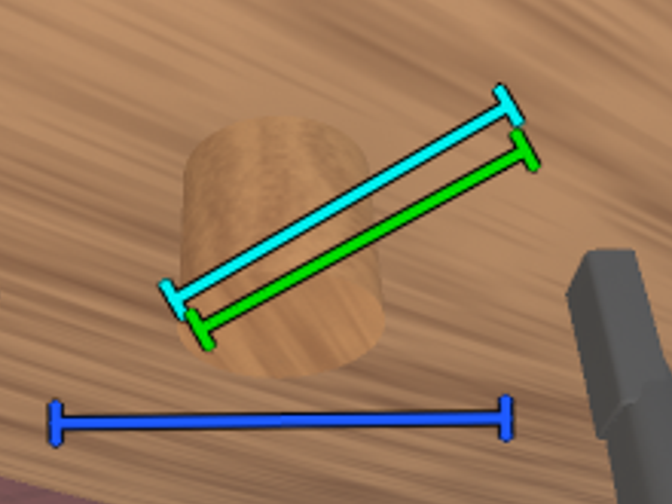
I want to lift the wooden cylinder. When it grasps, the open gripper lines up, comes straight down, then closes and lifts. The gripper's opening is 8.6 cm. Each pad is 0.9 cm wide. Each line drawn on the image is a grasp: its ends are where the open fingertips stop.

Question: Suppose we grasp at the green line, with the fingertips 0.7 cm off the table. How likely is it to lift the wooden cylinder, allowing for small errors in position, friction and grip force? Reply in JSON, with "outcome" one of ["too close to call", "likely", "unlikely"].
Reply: {"outcome": "unlikely"}
